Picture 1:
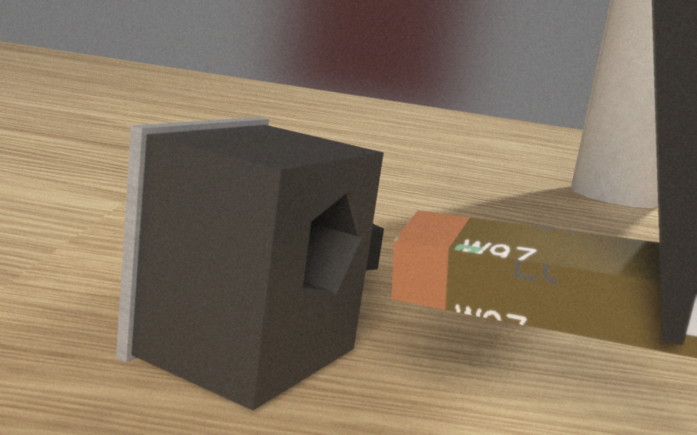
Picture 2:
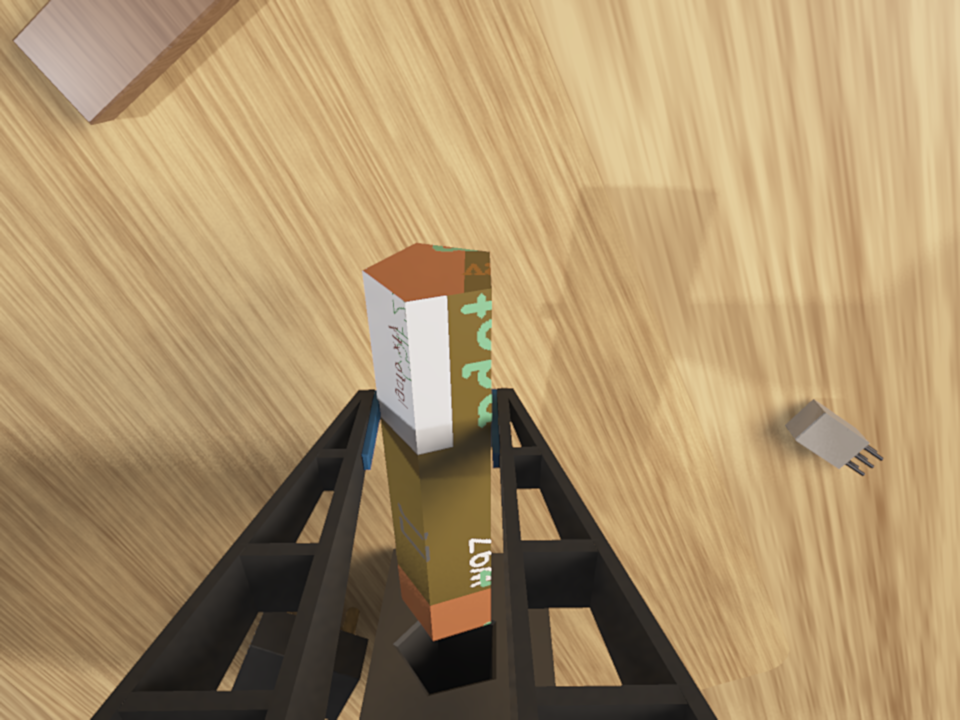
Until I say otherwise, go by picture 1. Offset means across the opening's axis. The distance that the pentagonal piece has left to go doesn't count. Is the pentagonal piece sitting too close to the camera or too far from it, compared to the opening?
Too close
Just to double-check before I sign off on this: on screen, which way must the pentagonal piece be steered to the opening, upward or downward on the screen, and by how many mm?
Downward, 2.8 mm
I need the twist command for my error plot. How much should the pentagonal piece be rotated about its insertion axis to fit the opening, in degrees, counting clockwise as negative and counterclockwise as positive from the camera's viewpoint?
-2°
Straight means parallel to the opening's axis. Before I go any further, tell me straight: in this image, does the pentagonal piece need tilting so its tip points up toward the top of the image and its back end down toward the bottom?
Yes
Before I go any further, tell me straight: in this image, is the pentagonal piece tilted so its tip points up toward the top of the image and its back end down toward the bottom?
No
